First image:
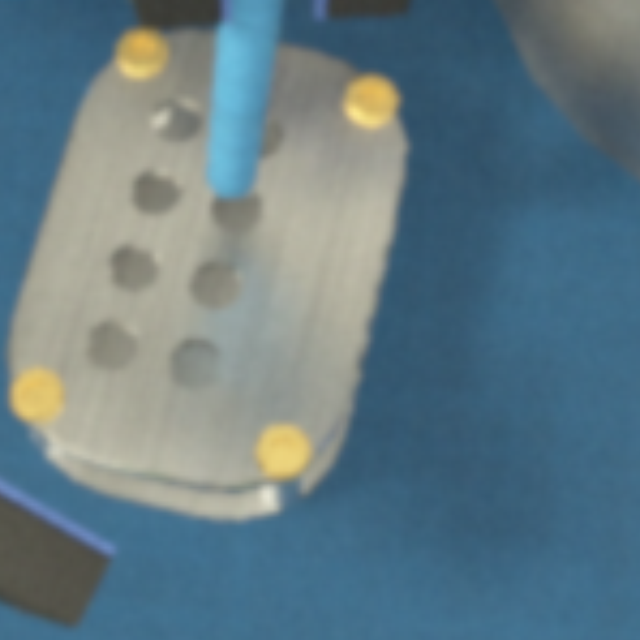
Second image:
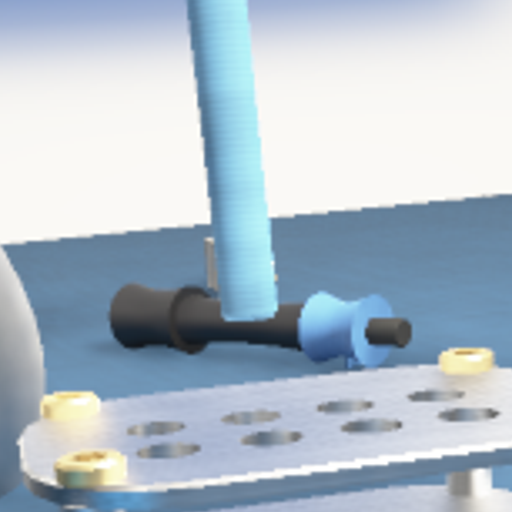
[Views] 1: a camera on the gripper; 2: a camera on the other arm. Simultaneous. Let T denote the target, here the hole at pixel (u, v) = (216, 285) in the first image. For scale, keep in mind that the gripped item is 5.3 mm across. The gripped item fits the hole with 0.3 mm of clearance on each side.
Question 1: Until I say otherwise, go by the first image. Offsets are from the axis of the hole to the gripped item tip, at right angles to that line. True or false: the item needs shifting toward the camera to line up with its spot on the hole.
True
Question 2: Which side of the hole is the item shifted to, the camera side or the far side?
The far side, 8.4 mm.
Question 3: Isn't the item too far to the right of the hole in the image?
Yes
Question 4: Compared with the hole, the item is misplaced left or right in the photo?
Right
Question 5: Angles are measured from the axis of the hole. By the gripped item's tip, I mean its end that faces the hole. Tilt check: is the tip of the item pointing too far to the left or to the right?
left
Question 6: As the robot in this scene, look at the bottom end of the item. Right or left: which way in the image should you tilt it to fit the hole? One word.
right
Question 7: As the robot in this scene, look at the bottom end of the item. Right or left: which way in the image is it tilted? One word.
left
